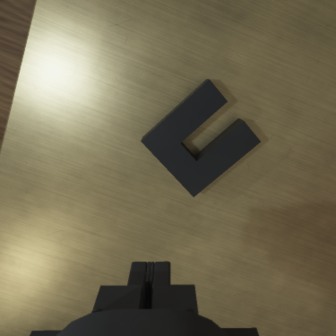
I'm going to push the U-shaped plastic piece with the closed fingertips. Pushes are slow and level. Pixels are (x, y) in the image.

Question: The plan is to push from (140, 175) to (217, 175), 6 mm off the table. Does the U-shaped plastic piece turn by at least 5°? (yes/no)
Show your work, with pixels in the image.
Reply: In the image, it goes mostly right.
The center of mass is at (197, 141).
The push's line passes below the center of mass.
Pushing right, below the center of mass, turns it counterclockwise.
Answer: yes
